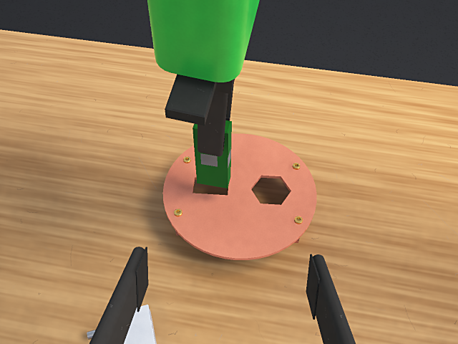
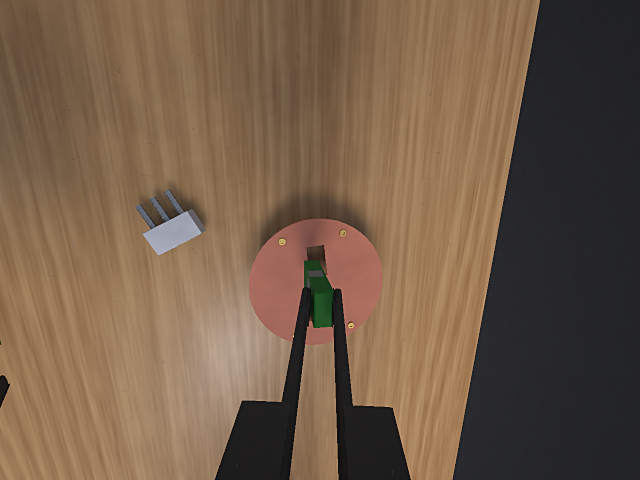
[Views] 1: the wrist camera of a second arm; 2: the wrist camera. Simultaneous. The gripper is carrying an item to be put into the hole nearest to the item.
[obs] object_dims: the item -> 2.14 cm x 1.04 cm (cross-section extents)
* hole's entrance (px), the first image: (210, 186)
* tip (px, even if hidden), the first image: (213, 180)
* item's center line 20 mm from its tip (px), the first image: (213, 161)
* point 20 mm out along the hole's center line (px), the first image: (210, 168)
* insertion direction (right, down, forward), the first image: [-0.01, 0.63, 0.78]
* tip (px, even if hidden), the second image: (310, 273)
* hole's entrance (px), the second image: (316, 261)
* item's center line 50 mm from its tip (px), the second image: (322, 306)
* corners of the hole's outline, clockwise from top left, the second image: (306, 247), (324, 244), (327, 274), (309, 277)
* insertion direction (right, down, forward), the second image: [-0.16, -0.24, 0.96]
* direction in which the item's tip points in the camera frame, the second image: [-0.17, -0.24, 0.96]
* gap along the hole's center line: 16 mm
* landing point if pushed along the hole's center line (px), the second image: (308, 266)
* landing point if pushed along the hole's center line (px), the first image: (214, 194)
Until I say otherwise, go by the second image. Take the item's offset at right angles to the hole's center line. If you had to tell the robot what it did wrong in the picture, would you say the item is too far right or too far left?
I'd say it's too far left.
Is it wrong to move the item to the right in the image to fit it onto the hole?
No
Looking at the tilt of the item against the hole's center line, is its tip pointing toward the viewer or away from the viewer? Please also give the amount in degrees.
0 degrees
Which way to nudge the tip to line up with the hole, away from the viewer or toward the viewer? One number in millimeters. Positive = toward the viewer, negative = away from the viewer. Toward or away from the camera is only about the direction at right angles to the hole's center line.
1
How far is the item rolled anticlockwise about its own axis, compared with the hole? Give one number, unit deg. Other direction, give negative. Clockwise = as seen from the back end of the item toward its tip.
-8
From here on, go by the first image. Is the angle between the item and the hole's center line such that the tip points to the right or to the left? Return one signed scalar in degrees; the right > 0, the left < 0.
0
